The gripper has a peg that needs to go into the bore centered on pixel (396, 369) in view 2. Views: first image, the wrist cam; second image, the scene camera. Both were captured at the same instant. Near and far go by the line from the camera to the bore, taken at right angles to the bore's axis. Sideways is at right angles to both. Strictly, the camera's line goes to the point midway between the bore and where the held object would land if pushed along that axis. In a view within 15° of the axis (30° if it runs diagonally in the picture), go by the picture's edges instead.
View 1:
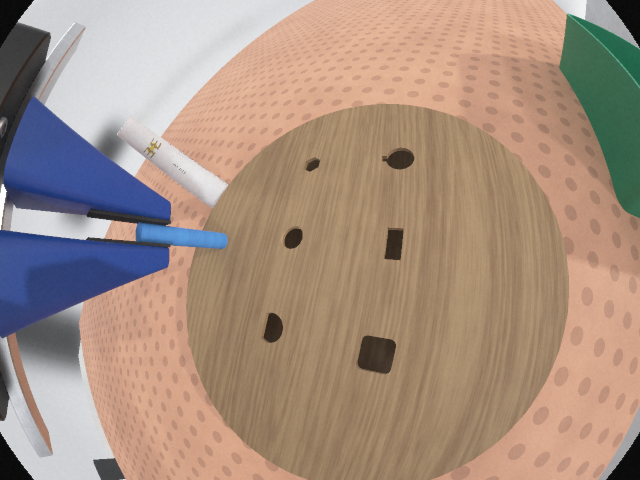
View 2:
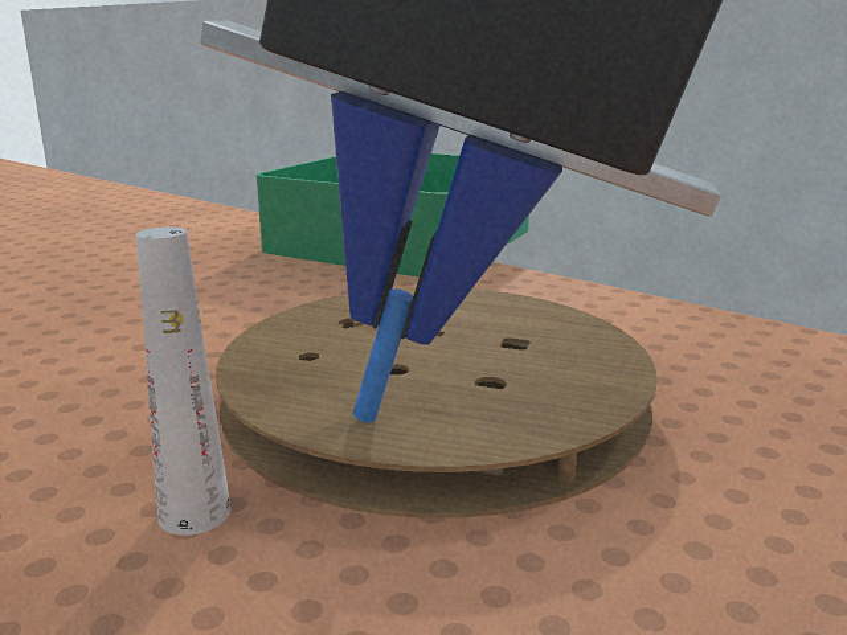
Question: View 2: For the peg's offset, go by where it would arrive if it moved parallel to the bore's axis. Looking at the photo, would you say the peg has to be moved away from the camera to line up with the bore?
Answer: Yes
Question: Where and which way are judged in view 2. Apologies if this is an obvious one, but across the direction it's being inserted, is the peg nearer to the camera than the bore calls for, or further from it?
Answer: nearer
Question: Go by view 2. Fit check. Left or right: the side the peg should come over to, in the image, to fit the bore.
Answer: Right
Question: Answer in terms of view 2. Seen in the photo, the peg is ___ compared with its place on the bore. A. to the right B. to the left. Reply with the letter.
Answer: B
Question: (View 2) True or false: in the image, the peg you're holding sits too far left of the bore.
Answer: True
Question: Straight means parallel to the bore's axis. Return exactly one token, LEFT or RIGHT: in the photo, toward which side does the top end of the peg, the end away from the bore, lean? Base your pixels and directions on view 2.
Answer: RIGHT
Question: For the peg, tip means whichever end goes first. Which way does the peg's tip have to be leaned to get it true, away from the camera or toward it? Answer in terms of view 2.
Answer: Toward
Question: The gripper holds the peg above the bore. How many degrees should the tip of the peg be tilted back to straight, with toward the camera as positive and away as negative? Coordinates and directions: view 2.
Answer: +6°
